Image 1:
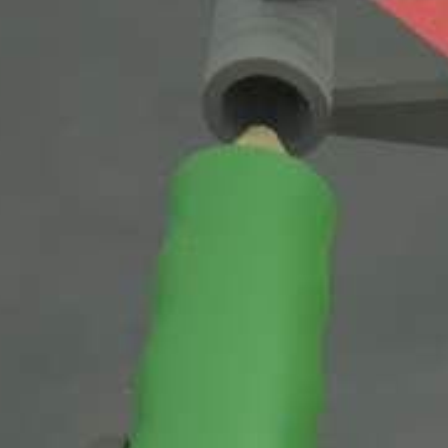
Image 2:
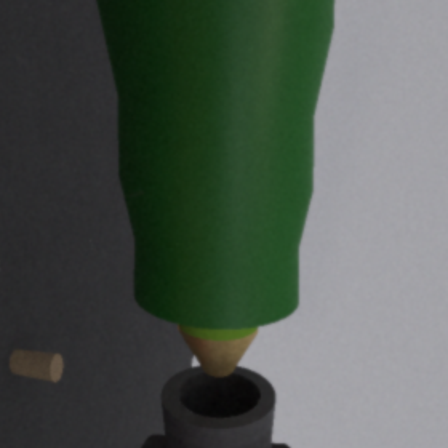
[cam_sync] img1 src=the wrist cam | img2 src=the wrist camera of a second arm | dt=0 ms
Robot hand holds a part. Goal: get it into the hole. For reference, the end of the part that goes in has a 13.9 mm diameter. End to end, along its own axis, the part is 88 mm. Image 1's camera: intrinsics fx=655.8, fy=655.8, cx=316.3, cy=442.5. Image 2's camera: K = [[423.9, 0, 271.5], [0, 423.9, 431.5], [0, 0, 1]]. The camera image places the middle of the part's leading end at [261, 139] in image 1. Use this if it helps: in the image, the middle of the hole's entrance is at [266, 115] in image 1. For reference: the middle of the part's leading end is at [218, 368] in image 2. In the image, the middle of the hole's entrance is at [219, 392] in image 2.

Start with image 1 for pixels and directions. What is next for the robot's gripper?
It's lined up and straight, so slide it straight in.
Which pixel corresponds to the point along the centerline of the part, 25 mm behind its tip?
[246, 262]
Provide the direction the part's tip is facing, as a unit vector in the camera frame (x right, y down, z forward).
[0.06, -0.94, 0.35]
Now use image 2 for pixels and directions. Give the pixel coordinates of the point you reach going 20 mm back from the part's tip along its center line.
[218, 258]
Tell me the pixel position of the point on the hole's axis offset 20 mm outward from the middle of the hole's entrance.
[219, 291]
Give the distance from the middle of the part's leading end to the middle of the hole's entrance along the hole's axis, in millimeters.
5.1
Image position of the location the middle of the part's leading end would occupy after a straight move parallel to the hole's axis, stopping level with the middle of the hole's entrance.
[218, 391]
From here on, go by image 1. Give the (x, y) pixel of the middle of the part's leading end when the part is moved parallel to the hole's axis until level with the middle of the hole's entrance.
[263, 116]
